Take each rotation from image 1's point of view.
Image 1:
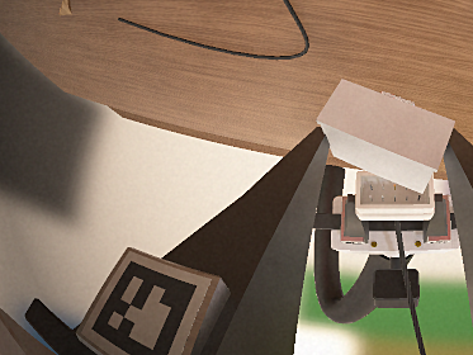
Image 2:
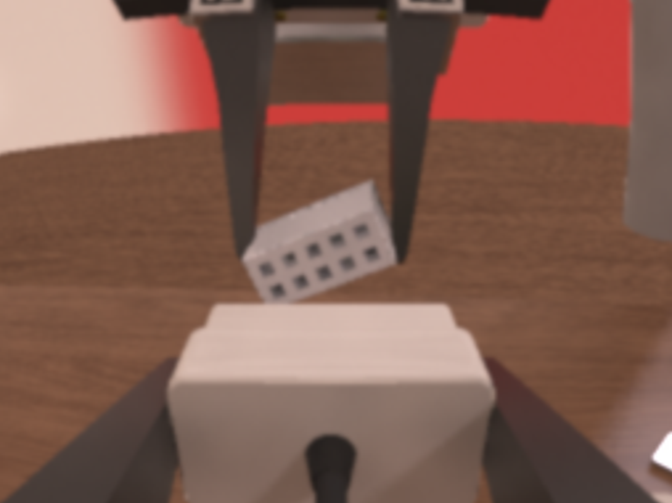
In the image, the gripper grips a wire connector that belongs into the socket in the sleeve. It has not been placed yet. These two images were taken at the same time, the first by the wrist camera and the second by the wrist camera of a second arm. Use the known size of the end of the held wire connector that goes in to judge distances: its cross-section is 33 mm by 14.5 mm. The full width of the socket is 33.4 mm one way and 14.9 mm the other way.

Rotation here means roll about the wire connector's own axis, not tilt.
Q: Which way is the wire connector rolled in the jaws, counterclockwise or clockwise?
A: clockwise
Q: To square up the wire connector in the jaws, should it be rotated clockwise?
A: no
